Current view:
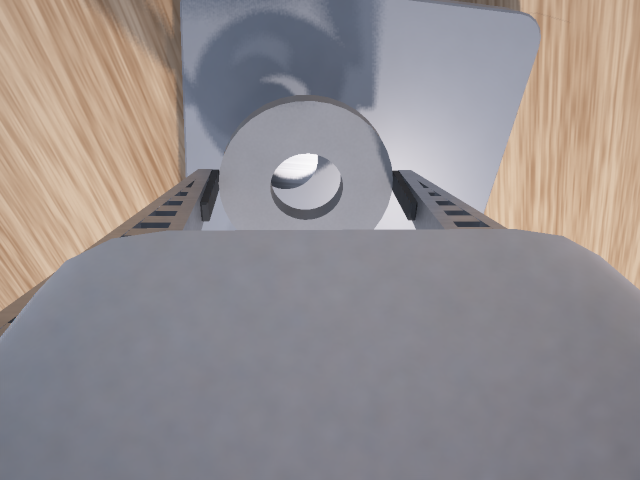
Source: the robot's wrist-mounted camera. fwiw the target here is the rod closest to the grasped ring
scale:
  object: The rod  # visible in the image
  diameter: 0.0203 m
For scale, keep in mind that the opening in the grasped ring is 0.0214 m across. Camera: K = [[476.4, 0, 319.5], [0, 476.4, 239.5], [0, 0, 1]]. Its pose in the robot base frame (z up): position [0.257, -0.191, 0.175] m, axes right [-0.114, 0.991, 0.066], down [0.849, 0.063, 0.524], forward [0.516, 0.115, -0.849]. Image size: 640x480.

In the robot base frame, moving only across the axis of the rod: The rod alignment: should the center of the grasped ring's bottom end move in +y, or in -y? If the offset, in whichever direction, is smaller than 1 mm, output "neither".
-y
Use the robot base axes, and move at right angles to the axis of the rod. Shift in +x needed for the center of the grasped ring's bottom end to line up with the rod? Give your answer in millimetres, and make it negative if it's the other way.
-2.4
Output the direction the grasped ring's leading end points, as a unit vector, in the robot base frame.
[0.00, 0.00, -1.00]
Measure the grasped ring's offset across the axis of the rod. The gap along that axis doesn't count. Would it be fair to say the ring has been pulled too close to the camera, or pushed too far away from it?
pushed
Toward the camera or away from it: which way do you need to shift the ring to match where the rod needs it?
Toward
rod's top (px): [285, 159]
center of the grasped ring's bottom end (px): [305, 178]
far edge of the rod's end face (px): [287, 189]
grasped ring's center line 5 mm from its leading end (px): [306, 185]
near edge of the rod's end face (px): [283, 128]
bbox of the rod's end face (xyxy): [253, 128, 317, 189]
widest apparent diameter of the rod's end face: 64 px
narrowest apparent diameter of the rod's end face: 60 px
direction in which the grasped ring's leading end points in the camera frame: [-0.07, -0.52, 0.85]
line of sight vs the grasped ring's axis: 24.4°
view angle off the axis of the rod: 22.1°
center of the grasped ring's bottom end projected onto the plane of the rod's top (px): [304, 168]
